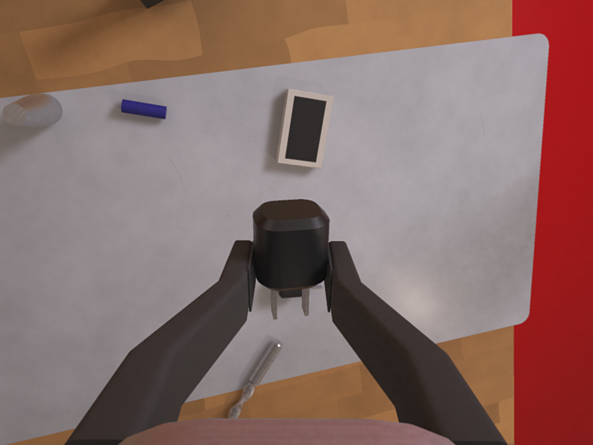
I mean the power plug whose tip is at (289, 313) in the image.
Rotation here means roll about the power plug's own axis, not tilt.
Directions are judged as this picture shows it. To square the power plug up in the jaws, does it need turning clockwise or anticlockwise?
clockwise

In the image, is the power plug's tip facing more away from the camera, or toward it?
away
